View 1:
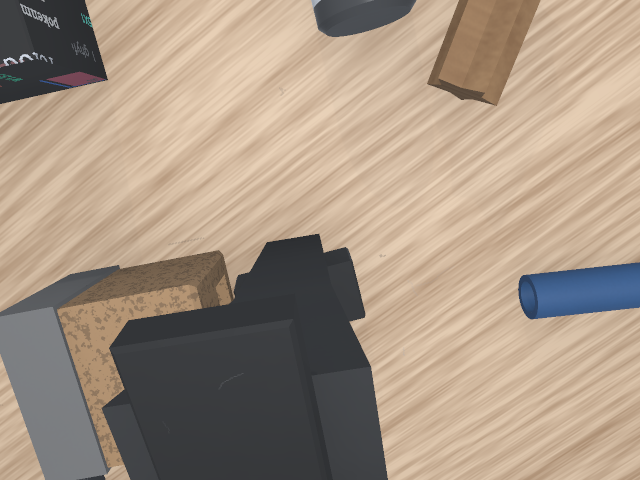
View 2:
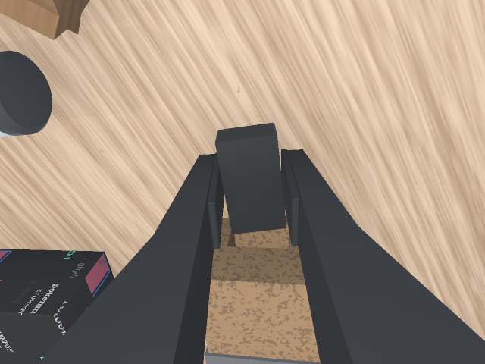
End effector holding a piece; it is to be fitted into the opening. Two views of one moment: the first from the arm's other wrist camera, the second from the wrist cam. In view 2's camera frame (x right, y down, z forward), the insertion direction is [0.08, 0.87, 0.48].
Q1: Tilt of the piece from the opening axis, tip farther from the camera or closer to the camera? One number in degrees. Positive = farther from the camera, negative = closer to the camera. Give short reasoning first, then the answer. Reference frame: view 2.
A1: Tip at (258, 223)
30 mm back along its center line: (248, 154)
If it were straight, that would be at (254, 155)
The difference has a component of 1.2 px farther from the camera
At about 1.15 px/mm, that's 1.2 / 1.15 = 1.0 mm
Its back end leans asin(1.0 / 30) = 2° that way, so its tip points closer to the camera
Final answer: -2
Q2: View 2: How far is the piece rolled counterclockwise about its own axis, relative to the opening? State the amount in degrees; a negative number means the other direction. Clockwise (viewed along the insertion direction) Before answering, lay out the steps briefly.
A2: Across its tip, its midline runs from (234, 226) to (283, 220)
Matched to the opening, that would run from (234, 224) to (283, 222)
So it's rolled about 9° counterclockwise
Final answer: +9
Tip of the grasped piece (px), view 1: (244, 310)
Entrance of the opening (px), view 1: (228, 314)
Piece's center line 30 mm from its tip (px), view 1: (331, 288)
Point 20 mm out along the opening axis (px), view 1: (287, 303)
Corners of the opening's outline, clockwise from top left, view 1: (224, 274), (240, 338), (232, 357), (215, 287)
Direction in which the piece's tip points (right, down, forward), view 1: [-0.97, 0.25, 0.02]
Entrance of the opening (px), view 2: (259, 235)
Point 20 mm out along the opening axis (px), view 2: (256, 192)
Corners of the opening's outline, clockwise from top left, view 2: (233, 223), (289, 225), (288, 248), (226, 246)
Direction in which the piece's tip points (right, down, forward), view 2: [0.14, 0.88, 0.45]
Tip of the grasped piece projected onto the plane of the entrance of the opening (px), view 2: (259, 234)
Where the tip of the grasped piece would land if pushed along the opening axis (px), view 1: (229, 313)
